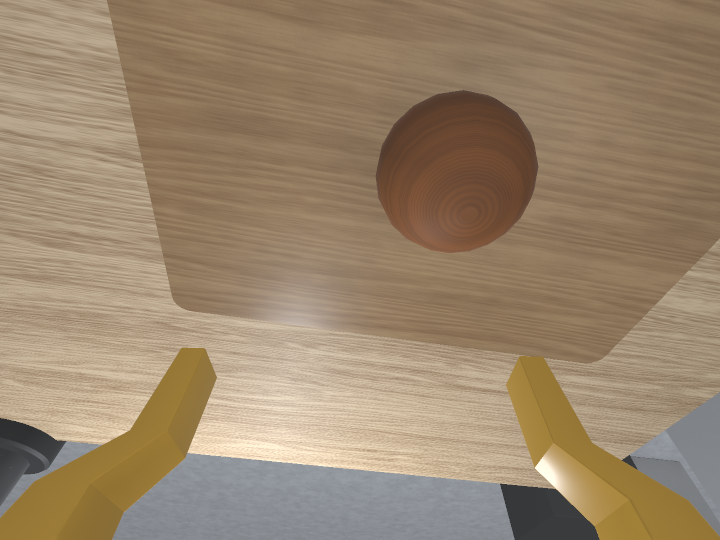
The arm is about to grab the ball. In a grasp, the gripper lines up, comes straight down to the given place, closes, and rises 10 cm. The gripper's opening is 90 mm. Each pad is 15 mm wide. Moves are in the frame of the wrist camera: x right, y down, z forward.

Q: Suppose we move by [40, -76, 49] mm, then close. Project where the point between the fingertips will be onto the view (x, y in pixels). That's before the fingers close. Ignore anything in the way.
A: [451, 162]

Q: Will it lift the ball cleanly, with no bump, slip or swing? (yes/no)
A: yes
